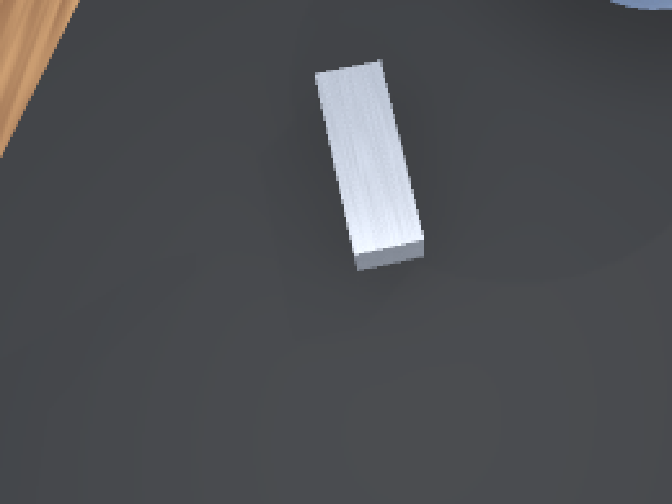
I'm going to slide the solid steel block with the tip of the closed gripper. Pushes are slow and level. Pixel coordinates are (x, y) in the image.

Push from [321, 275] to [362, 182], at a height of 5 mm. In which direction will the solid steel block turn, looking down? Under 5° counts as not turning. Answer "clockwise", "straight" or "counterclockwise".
counterclockwise
